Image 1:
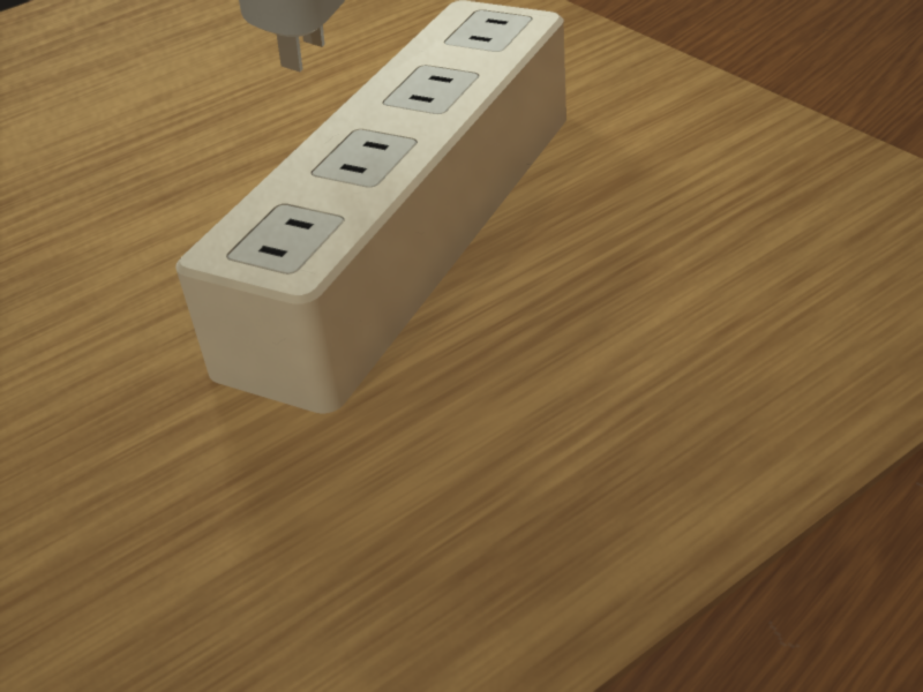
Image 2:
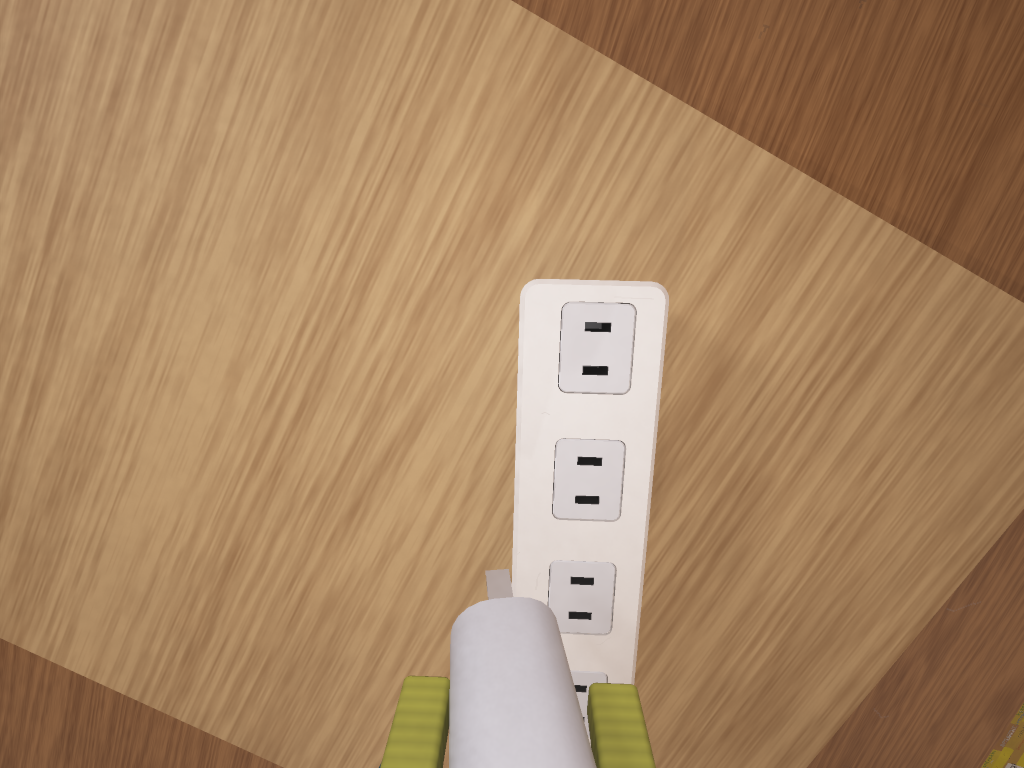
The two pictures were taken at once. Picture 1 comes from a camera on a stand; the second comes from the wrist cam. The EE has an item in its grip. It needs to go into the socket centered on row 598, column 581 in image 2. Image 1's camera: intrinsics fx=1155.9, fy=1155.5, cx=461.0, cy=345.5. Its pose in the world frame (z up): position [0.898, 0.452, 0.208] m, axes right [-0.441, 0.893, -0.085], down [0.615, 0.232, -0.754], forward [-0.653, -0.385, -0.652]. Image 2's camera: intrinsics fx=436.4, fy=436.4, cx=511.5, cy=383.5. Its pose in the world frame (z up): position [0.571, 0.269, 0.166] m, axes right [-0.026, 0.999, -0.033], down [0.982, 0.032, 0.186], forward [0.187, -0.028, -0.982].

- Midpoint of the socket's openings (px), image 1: (364, 157)

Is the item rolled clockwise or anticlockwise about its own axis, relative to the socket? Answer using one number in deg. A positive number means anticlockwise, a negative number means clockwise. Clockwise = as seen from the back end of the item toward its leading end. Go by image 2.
1
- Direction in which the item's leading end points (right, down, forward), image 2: [-0.12, -0.31, 0.94]

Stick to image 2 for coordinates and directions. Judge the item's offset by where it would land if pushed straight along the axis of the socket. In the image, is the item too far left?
Yes

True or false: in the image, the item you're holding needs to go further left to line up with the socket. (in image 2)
False

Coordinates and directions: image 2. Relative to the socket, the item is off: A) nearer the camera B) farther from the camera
A

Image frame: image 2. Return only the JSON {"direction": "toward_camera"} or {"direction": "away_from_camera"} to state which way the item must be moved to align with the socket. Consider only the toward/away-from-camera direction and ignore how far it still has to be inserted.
{"direction": "away_from_camera"}
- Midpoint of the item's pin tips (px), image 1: (303, 56)
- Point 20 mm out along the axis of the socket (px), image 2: (589, 645)
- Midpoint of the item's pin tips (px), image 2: (496, 589)
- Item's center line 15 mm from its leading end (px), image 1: (297, 12)

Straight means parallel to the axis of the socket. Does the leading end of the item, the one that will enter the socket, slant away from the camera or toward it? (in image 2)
toward

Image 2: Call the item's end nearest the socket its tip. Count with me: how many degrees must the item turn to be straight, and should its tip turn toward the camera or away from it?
8 degrees, away from the camera.
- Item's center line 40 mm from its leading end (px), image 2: (516, 746)

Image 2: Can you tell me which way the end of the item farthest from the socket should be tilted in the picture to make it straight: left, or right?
Left

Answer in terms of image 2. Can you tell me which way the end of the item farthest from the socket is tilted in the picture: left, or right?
Right
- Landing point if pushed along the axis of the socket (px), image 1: (314, 115)
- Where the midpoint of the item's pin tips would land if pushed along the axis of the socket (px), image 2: (500, 551)

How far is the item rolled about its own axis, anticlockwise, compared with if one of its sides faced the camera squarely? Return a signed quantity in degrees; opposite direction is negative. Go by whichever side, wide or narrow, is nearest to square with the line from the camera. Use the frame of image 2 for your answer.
-6
